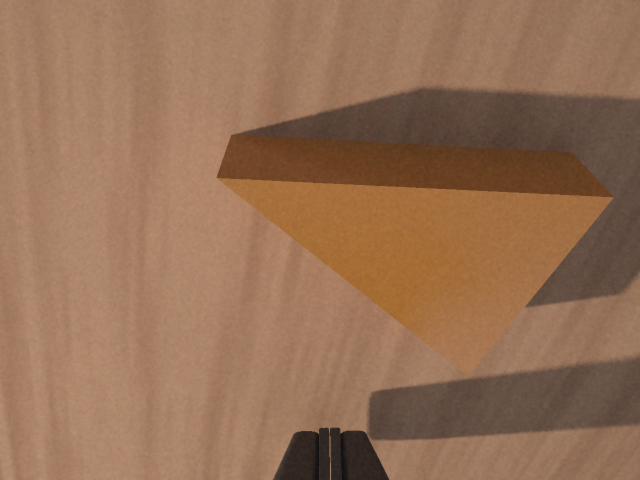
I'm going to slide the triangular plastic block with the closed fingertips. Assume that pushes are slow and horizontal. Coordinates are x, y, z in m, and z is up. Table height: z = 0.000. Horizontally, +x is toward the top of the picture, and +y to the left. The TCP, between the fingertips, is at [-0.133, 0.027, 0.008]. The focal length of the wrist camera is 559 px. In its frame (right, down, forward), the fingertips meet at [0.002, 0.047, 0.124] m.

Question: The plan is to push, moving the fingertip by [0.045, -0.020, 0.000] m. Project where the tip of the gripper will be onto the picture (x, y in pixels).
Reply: [444, 290]

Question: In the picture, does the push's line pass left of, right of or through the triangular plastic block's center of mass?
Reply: Right of it

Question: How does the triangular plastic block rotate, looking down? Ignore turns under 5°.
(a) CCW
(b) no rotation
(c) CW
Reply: a

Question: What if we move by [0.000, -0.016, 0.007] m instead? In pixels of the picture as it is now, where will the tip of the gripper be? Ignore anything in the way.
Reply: [407, 478]
